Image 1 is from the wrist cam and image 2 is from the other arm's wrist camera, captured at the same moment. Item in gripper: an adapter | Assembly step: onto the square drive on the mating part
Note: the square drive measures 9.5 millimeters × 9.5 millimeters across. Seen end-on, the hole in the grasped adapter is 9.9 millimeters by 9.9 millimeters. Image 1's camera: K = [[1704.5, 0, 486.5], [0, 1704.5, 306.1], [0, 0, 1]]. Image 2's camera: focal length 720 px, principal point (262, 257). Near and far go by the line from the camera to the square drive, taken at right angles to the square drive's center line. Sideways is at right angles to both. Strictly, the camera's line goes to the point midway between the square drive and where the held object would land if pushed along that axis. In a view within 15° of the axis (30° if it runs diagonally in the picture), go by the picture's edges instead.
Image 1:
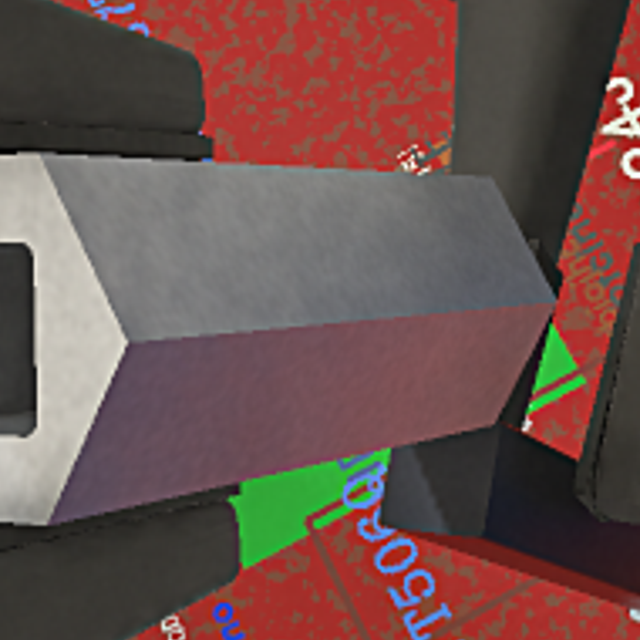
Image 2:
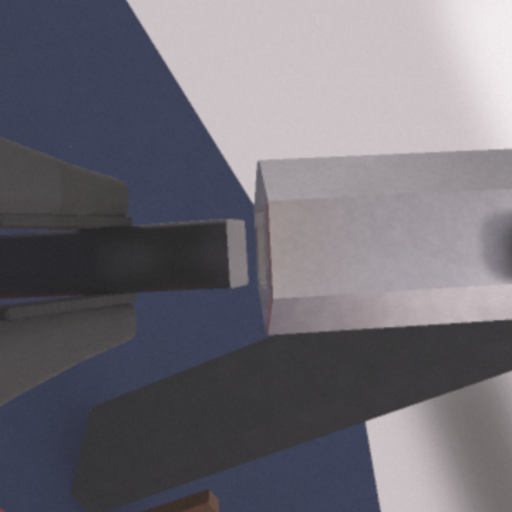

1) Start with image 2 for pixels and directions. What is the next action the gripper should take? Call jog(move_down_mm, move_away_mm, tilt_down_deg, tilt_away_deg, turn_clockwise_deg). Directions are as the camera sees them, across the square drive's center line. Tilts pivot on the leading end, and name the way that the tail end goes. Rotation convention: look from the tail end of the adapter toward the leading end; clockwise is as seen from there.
jog(0.5, 12.3, 0, -18, 2)
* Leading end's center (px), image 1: (432, 300)
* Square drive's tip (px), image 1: (439, 472)
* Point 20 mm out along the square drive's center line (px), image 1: (306, 418)
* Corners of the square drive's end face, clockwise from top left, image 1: (397, 409), (502, 418), (482, 538), (376, 526)
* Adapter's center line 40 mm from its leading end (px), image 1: (83, 328)
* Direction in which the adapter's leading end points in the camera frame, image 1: [0.46, -0.04, 0.88]
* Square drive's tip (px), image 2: (237, 253)
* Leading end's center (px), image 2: (261, 248)
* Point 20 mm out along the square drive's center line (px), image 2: (379, 244)
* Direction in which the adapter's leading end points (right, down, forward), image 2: [-1.00, 0.06, -0.08]
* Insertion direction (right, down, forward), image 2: [-0.97, 0.06, 0.24]
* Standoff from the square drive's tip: 0.0065 m
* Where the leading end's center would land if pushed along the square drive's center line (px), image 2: (211, 251)
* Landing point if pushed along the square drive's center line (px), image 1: (469, 322)
